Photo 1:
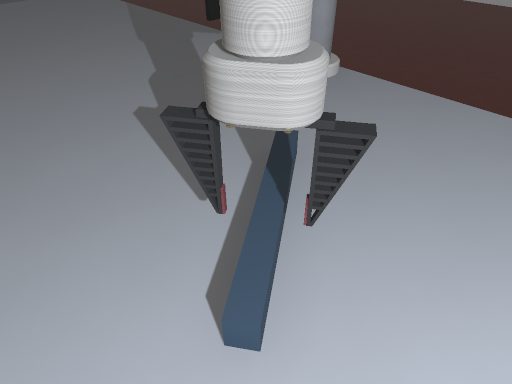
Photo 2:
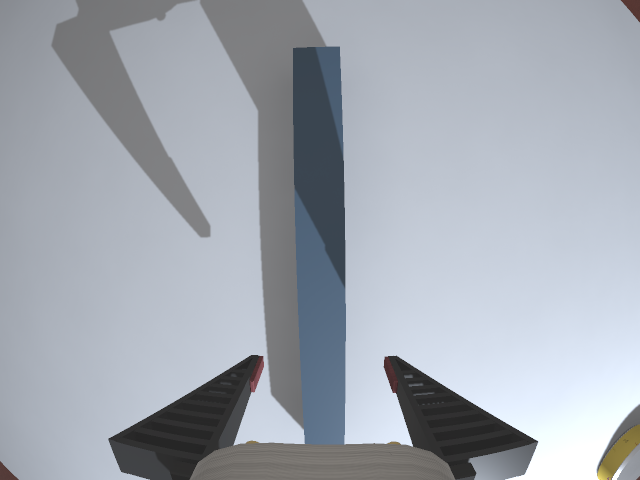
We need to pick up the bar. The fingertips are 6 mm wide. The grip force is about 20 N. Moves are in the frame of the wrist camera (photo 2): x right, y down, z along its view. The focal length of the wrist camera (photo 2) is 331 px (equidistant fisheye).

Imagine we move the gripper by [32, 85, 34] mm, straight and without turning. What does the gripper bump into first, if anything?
The bar

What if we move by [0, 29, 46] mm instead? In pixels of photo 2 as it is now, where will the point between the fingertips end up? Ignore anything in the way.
[322, 378]

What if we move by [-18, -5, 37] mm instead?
[293, 333]

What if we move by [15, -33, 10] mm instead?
[353, 294]

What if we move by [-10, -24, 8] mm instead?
[303, 313]

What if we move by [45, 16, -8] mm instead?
[412, 393]

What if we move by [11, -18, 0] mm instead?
[346, 328]

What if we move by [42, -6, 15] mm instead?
[399, 340]
